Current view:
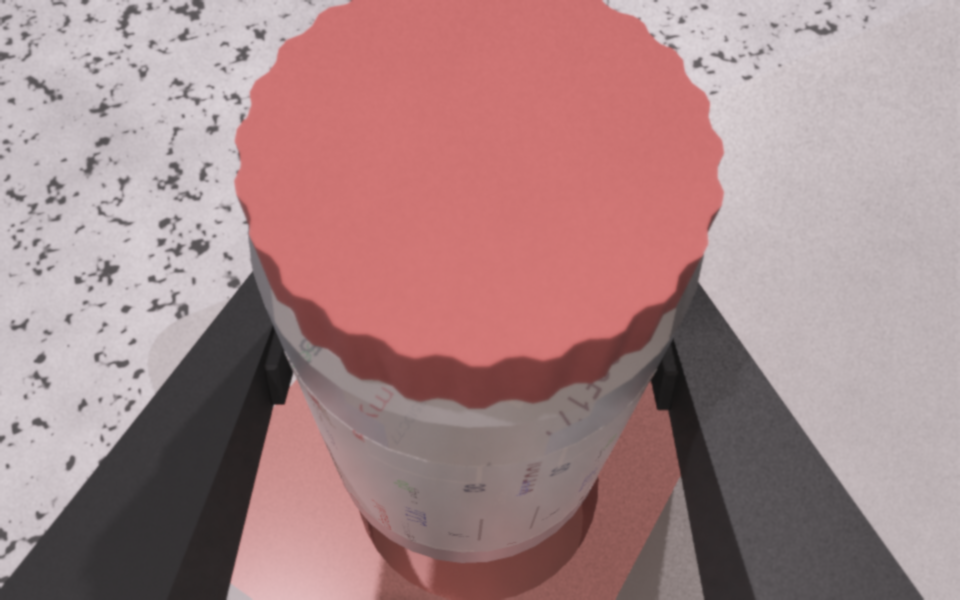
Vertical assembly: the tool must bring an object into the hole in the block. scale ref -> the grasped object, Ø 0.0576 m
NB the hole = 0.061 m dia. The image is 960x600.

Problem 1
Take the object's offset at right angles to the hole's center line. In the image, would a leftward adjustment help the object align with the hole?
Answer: No
